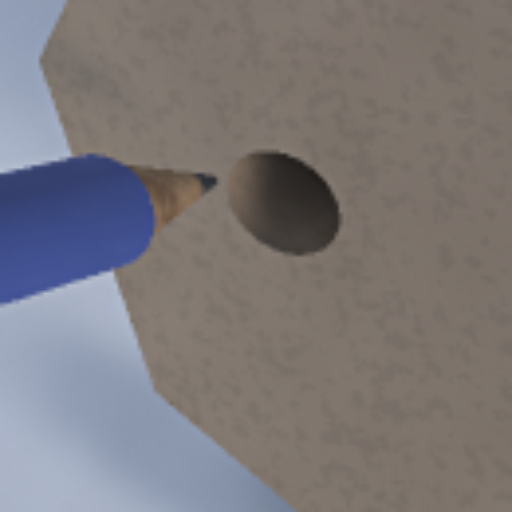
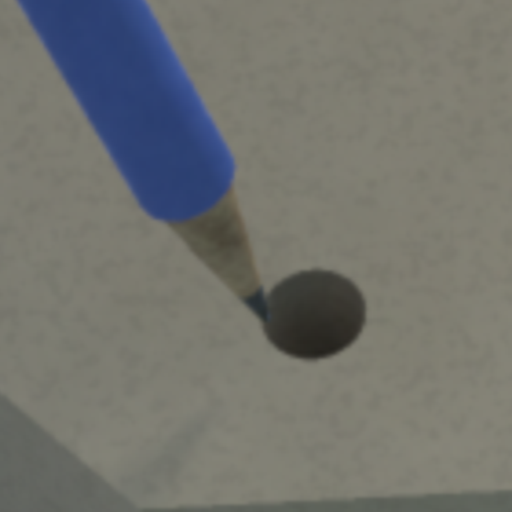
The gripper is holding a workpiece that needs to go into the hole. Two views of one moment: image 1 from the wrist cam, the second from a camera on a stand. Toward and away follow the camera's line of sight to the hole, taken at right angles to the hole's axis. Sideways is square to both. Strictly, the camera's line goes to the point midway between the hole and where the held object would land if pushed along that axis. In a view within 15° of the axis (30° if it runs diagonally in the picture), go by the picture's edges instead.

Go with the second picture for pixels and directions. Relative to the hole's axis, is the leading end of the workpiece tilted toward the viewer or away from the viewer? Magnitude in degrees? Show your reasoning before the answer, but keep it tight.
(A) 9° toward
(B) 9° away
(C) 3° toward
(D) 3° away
Leading end at (266, 318)
30 mm back along its center line: (138, 99)
If it were straight, that would be at (218, 121)
The difference has a component of 46.5 px away from the viewer
At about 9.78 px/mm, that's 46.5 / 9.78 = 4.8 mm
Its tail end leans asin(4.8 / 30) = 9° that way, so its leading end points toward the viewer
Answer: A
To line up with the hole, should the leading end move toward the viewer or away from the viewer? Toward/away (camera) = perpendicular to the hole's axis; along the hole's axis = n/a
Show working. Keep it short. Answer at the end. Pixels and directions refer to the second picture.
The second picture: leading end at (266, 318), hole at (313, 314)
The first picture: leading end at (212, 180), hole at (281, 203)
Let g be the gap along the axis, d the offset away from the second picture's camera, and s the offset to the right in the second picture
s ≈ -4.3 mm
In the second picture it looks 0.5 mm out along the axis: 0.56 g + 0.83 d + 0.01 s = 0.5
In the first picture it looks 2.9 mm out along the axis: 0.59 g - 0.76 d + 0.26 s = 2.9
Solving: g = 4.1 mm, d = -2.1 mm
Answer: Away
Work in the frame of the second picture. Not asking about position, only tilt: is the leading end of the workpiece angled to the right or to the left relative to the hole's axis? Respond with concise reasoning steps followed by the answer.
Leading end at (266, 318)
30 mm back along its center line: (138, 99)
If it were straight, that would be at (218, 121)
The difference has a component of 72.5 px to the left
At about 11.92 px/mm, that's 72.5 / 11.92 = 6.1 mm
Its tail end leans asin(6.1 / 30) = 12° that way, so its leading end points to the right
Answer: Right
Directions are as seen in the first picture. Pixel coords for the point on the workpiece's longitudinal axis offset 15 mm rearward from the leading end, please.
(127, 203)
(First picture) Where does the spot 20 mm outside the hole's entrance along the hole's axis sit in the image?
(160, 294)
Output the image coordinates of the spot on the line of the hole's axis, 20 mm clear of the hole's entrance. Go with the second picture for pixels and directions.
(285, 188)
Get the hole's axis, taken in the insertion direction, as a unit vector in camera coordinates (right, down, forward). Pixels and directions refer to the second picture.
[0.06, 0.40, 0.92]
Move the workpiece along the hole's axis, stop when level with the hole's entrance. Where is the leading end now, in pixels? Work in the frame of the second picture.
(272, 343)
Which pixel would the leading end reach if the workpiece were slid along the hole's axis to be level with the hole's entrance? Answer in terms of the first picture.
(236, 163)
